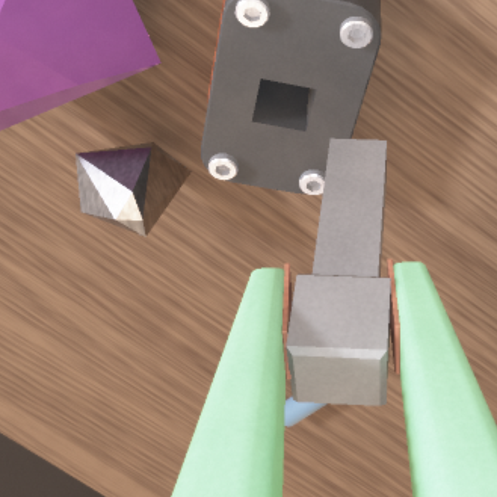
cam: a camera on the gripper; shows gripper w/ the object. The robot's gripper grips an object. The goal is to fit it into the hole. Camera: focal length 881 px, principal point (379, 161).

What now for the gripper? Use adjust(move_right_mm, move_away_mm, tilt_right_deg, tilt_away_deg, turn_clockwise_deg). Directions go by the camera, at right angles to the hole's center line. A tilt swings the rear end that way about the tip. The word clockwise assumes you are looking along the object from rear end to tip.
adjust(-15.7, 0.2, 4, -2, 14)
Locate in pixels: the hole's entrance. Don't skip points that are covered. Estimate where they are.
(283, 105)
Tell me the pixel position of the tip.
(358, 159)
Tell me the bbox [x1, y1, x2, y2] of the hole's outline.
[251, 78, 316, 131]
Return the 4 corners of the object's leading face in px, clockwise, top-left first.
(330, 138), (386, 140), (386, 180), (332, 178)
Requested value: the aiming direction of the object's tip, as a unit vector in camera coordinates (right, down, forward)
[0.05, -0.69, 0.72]
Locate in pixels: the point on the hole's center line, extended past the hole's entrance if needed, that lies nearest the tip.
(278, 156)
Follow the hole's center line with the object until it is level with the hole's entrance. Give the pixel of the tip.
(359, 109)
